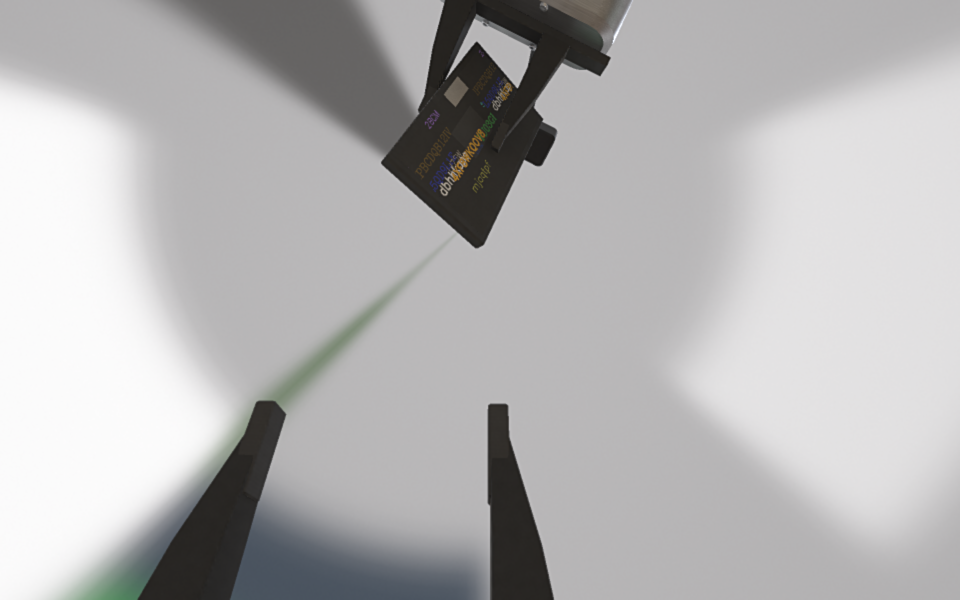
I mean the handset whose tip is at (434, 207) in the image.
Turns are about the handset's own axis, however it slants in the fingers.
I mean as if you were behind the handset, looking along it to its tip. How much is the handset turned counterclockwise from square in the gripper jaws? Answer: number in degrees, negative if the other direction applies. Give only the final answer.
25
